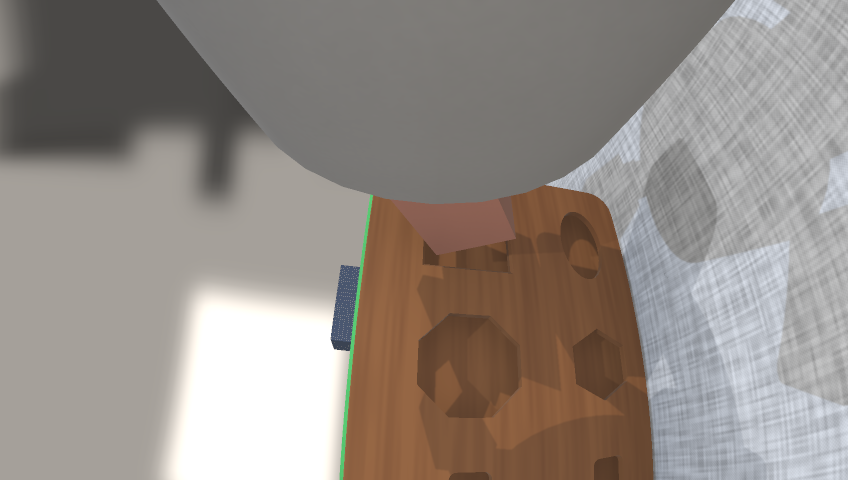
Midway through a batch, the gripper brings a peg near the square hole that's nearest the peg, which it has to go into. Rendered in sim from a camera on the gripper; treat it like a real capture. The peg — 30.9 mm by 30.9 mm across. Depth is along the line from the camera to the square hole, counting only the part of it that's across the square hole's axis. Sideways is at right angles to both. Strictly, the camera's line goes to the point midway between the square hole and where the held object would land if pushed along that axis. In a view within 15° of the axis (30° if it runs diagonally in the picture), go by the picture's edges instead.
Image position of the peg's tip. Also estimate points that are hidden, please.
(474, 214)
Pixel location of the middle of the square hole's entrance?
(468, 229)
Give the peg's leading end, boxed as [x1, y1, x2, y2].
[439, 178, 514, 254]
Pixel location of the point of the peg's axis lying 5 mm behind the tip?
(470, 207)
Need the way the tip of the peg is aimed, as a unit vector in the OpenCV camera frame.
[0.43, 0.52, 0.74]
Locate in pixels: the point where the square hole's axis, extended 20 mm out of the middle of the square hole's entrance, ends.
(481, 201)
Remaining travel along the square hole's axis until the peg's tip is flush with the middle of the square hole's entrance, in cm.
1.1 cm
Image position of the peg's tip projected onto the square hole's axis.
(475, 214)
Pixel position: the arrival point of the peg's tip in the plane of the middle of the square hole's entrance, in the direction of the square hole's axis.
(467, 230)
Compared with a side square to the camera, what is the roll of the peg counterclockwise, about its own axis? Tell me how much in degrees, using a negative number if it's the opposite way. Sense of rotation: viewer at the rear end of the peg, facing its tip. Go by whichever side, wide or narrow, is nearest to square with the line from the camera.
-21
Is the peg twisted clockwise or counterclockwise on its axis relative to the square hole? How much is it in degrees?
0°
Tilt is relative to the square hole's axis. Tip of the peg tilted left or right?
Right
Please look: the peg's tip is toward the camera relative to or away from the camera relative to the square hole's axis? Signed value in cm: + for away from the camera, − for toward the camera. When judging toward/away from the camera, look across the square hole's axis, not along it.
0.0
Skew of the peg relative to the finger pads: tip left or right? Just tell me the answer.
right
